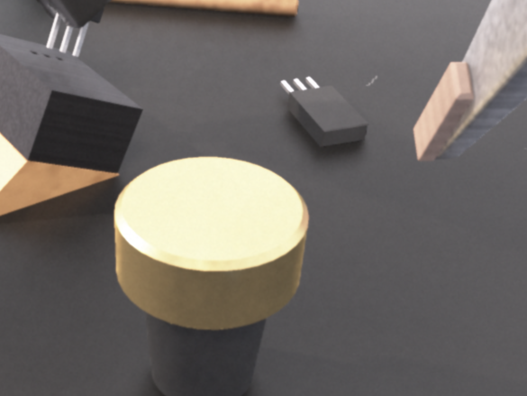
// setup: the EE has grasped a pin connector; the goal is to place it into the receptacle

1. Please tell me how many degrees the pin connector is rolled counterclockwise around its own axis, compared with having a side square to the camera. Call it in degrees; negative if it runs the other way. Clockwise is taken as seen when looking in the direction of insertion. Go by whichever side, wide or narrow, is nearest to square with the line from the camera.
27
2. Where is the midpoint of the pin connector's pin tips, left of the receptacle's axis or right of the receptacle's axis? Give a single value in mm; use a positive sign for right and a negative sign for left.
2.9
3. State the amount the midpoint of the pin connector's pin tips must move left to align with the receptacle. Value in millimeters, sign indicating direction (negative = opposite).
2.9
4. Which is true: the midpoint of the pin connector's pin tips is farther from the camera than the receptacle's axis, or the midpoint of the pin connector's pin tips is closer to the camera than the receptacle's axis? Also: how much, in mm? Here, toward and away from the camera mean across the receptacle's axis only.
farther, 1.9 mm
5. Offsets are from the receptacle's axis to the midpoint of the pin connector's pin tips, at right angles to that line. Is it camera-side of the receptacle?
No.
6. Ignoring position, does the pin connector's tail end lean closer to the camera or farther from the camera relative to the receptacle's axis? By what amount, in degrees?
farther, 6°
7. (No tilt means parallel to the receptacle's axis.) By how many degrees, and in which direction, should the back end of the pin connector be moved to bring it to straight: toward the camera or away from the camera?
6°, toward the camera
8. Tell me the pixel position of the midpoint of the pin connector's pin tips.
(62, 51)
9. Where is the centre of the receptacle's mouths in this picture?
(47, 55)
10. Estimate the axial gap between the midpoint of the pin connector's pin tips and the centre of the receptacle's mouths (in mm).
1.7 mm
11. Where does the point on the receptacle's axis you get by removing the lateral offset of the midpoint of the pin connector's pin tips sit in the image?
(50, 48)
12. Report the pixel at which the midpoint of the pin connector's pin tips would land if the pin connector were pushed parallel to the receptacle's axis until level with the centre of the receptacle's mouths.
(60, 58)
